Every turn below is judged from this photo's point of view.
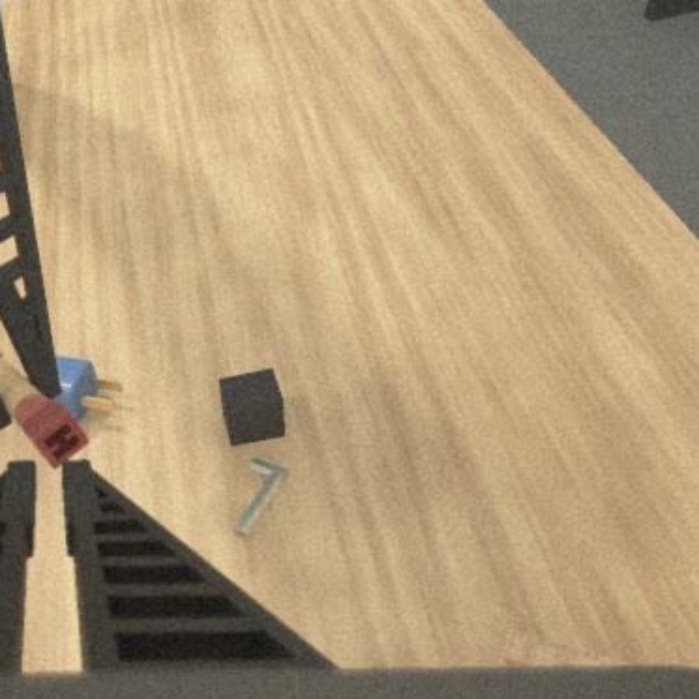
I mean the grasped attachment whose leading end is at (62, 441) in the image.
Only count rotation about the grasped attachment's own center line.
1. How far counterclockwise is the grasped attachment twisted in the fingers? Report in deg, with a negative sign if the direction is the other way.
9.1

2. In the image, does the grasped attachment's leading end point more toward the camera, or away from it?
Toward
